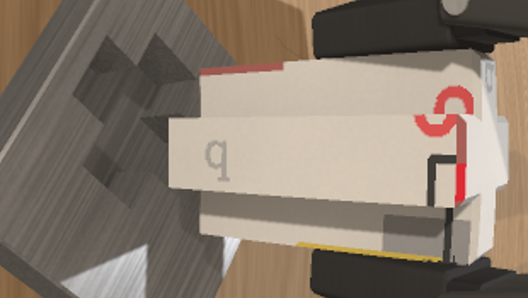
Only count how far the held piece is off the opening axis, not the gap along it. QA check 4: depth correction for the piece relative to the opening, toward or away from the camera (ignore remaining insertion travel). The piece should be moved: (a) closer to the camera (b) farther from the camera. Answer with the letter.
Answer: a
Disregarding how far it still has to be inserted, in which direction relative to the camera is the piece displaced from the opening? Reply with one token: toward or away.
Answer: away
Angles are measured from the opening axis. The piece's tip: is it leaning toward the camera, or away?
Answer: toward
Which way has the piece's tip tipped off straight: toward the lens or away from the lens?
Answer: Toward the lens, by 4°.
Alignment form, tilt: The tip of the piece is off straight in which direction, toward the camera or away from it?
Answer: The tip is off straight by 4° toward the camera.
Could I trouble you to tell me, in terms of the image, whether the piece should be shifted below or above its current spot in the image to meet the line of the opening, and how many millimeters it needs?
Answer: Above, 7.9 mm
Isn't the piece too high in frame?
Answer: No
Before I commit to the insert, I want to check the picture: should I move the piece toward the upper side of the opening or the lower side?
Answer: Move it toward the upper side in the picture.
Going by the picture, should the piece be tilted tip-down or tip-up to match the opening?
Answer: tip-down
